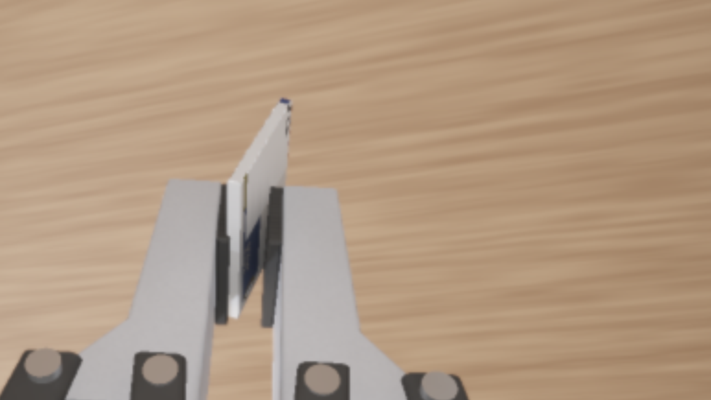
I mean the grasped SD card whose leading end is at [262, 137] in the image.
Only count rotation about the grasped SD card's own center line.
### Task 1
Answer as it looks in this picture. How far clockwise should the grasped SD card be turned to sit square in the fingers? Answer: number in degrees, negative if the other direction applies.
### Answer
-18.6
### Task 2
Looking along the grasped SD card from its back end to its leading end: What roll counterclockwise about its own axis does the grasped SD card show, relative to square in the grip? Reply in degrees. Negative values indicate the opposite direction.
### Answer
+18.6
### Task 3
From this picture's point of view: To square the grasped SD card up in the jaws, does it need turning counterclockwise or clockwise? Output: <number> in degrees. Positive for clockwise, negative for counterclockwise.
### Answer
-18.6
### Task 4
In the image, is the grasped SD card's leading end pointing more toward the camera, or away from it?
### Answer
Toward
